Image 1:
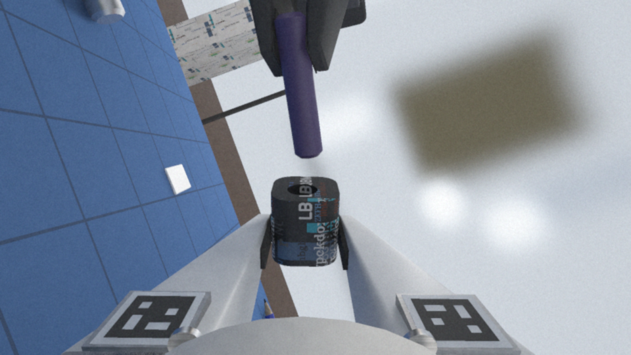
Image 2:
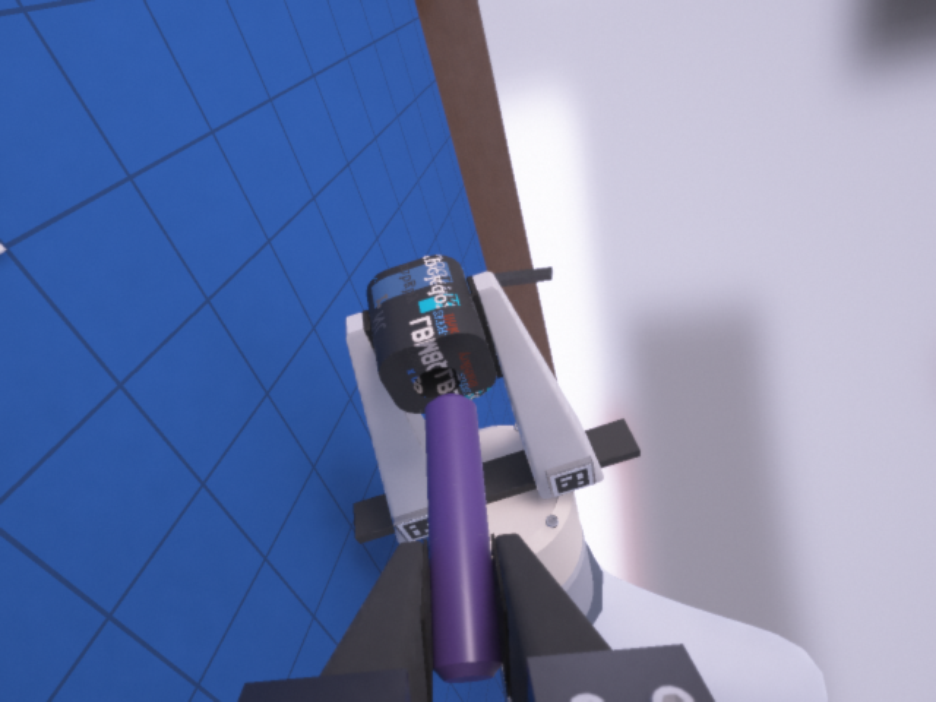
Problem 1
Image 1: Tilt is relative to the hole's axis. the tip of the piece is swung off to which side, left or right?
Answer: right
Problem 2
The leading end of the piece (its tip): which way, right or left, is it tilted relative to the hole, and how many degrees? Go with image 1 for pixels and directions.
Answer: Right, 9°
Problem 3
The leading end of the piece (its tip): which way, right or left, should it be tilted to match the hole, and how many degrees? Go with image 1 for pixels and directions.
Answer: Left, 9°
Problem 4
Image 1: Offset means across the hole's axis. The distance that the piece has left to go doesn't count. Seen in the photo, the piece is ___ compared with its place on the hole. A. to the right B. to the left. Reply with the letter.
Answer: A
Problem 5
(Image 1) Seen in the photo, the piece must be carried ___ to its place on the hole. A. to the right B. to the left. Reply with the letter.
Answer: B
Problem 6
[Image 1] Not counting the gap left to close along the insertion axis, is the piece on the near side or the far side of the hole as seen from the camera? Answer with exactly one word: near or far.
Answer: far
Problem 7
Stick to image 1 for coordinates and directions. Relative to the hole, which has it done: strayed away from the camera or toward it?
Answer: away
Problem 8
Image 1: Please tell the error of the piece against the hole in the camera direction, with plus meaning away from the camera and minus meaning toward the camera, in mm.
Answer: +7.5 mm
